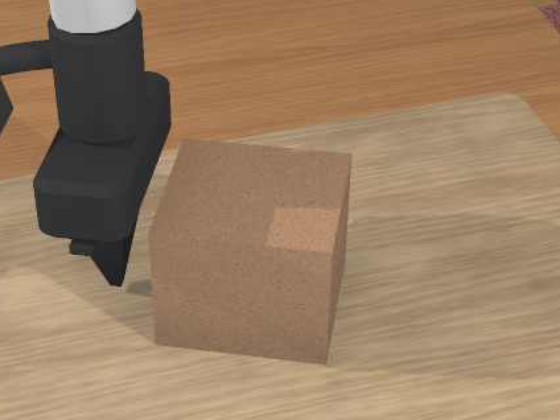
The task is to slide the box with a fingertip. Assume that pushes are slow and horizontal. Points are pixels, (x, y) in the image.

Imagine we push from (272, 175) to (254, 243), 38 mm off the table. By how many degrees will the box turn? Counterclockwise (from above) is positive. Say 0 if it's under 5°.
0
